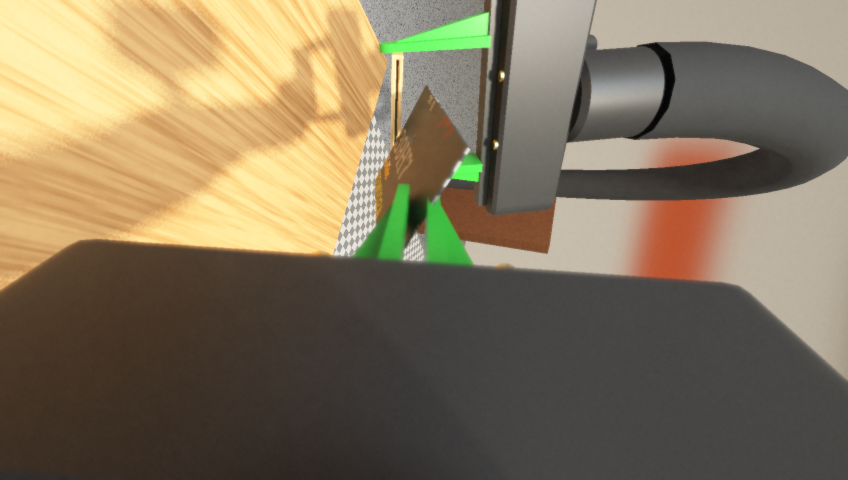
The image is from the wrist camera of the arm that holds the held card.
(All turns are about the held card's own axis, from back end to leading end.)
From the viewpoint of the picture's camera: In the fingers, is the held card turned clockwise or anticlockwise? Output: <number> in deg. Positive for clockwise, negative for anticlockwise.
26
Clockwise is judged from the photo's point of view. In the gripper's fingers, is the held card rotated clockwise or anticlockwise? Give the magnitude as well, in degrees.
Clockwise, 26°
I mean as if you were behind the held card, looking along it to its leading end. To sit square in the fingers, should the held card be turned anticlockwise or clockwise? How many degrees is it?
Anticlockwise, 26°
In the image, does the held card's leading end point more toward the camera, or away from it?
Away
